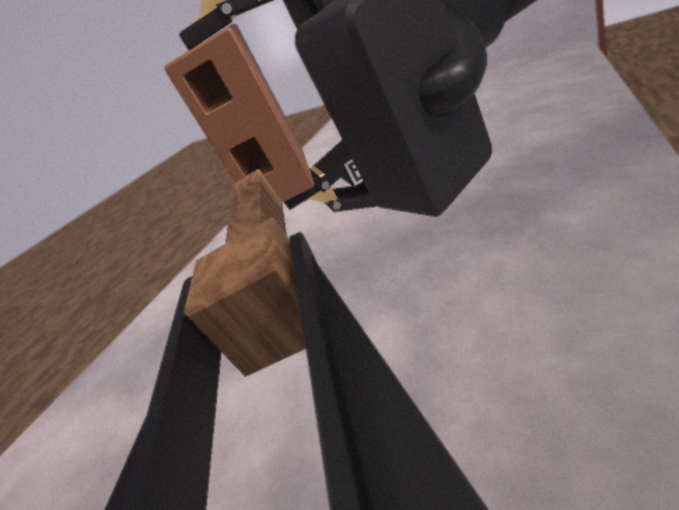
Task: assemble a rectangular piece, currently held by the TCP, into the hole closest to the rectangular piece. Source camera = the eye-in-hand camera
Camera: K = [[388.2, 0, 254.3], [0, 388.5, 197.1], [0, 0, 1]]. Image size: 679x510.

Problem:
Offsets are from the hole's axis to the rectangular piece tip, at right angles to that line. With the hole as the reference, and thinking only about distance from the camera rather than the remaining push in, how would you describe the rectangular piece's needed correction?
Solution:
Closer to the camera
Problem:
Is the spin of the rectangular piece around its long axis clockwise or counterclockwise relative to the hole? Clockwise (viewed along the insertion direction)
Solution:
counterclockwise
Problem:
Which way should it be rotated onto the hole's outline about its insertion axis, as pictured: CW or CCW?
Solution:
CW
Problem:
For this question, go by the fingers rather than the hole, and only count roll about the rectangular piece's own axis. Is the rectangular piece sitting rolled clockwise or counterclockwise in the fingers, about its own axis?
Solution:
counterclockwise
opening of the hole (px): (251, 160)
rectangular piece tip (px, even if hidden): (257, 193)
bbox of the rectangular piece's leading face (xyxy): [235, 170, 279, 214]
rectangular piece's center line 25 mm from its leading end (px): (258, 220)
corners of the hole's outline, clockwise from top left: (228, 150), (254, 136), (273, 170), (248, 183)
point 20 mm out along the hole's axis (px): (251, 175)
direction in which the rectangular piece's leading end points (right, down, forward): [0.00, -0.43, 0.90]
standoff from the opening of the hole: 30.0 mm
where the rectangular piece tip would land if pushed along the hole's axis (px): (257, 168)
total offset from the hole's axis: 5.4 mm
